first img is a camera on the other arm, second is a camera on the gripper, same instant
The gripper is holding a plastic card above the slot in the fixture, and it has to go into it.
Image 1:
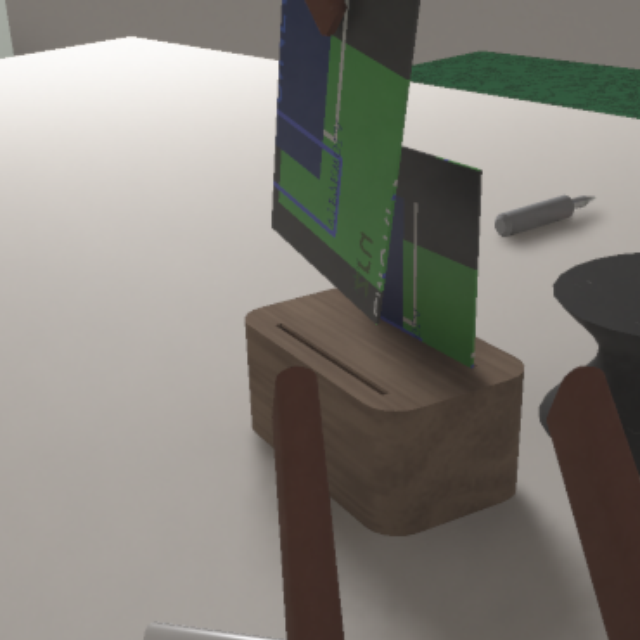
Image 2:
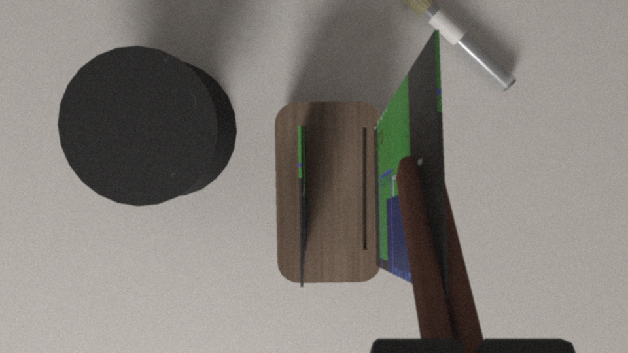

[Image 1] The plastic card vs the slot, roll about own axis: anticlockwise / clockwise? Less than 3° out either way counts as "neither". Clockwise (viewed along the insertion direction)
neither
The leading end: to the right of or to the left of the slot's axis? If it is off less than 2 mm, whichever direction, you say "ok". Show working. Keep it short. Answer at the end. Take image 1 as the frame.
Leading end at (321, 272), slot at (328, 356)
Gap along the axis ≈ 24.5 mm
Pushed straight in, it lands at (324, 357)
Its miss has a component of 4.0 px to the left
Scale that way ≈ 3.7 px/mm
Offset = 4.0 / 3.7 = 1.1 mm
Final answer: ok
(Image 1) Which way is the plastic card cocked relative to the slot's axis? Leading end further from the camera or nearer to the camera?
Further
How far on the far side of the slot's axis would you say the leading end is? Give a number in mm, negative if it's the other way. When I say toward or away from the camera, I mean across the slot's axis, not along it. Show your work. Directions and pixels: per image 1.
Leading end at (321, 272), slot at (328, 356)
Gap along the axis ≈ 24.5 mm
Pushed straight in, it lands at (324, 357)
Its miss has a component of 1.2 px nearer to the camera
Scale that way ≈ 1.54 px/mm
Offset = 1.2 / 1.54 = 0.8 mm
Final answer: -0.8
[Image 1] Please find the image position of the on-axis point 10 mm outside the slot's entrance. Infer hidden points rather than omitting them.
(327, 322)
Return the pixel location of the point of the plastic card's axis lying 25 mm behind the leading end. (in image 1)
(328, 185)
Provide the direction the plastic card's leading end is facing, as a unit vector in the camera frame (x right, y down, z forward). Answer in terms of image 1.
[0.01, 0.78, 0.63]
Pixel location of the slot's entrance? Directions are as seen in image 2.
(365, 188)
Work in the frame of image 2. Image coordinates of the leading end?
(376, 195)
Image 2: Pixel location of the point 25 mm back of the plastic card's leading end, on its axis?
(387, 189)
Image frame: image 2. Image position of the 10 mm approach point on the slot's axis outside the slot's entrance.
(367, 191)
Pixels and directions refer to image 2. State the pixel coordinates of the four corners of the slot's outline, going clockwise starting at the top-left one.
(363, 129), (366, 129), (366, 246), (363, 246)
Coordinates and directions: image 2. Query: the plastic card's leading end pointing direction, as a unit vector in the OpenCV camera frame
[-0.01, 0.12, 0.99]
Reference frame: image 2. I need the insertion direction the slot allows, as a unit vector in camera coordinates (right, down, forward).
[0.00, -0.09, 1.00]
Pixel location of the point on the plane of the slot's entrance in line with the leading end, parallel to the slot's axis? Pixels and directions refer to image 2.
(368, 188)
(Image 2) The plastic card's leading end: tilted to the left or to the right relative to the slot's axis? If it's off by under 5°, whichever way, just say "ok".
ok
